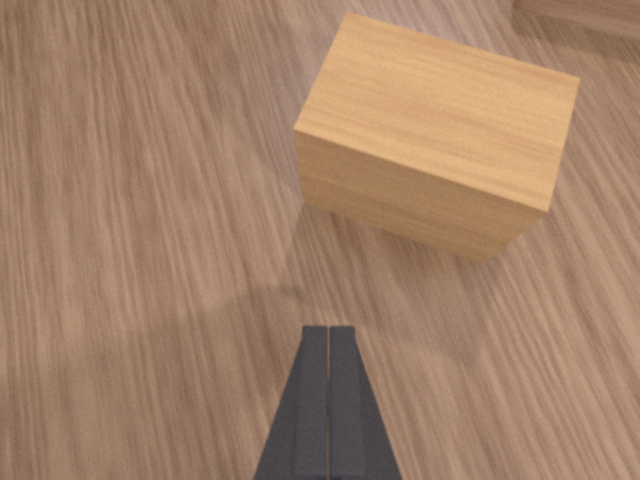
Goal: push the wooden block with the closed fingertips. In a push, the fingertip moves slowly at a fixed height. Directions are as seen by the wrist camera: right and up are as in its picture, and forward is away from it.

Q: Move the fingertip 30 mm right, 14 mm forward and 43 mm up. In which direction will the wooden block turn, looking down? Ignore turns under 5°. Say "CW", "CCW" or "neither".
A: CCW

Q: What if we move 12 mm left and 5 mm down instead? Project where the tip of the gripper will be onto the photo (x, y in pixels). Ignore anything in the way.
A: [282, 363]
